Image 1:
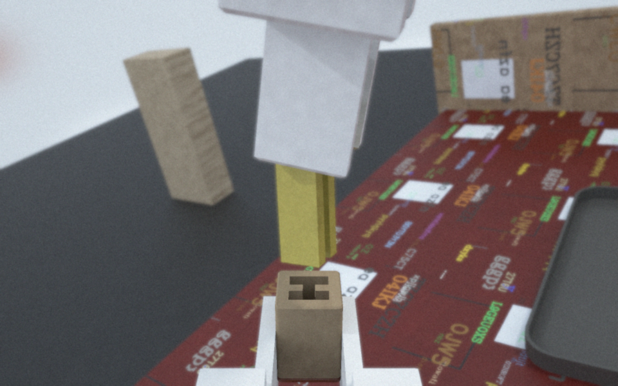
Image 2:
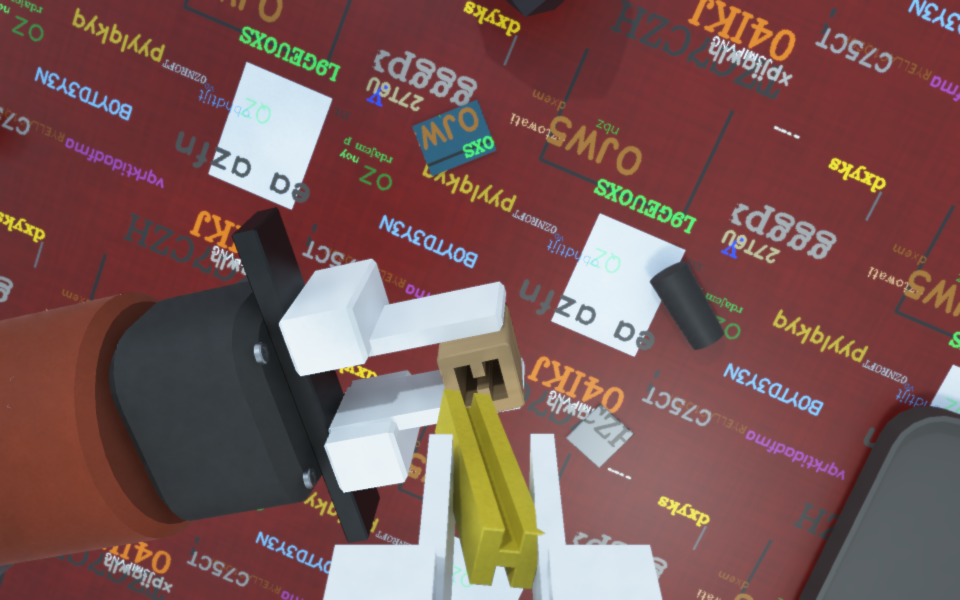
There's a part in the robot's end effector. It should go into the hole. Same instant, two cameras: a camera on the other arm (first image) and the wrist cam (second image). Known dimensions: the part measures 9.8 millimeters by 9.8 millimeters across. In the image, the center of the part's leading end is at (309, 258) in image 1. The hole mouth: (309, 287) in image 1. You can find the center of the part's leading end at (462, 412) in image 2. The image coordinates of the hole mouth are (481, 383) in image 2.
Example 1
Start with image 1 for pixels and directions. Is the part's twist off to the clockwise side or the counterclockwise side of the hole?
clockwise

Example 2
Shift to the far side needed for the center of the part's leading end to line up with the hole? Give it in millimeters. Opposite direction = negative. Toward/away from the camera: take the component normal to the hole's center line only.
4

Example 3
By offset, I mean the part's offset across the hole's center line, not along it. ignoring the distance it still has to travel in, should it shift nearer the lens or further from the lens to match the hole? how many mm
further from the lens, 4 mm

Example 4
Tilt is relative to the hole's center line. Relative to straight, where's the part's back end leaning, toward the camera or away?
It's leaning away from the camera.

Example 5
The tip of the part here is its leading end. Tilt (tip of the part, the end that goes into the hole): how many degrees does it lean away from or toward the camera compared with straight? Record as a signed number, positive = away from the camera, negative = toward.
-10°

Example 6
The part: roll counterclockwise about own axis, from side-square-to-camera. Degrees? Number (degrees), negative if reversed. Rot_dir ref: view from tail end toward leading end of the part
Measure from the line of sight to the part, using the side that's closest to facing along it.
-27

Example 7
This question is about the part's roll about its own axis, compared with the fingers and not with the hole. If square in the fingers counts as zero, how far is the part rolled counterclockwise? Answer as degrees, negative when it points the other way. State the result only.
-12

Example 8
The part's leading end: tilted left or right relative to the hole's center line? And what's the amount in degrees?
right, 2 deg

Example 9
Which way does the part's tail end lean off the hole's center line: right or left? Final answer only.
left
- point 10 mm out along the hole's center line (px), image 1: (309, 253)
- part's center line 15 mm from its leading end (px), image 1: (306, 197)
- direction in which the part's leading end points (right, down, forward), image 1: [0.04, 0.97, 0.25]
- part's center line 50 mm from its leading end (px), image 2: (505, 552)
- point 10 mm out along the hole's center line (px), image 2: (480, 405)
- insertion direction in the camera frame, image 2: [0.01, -0.38, 0.93]
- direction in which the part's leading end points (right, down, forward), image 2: [-0.15, -0.29, 0.94]
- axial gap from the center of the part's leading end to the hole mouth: 11 mm
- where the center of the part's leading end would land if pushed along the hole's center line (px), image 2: (463, 387)
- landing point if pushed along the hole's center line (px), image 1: (309, 297)
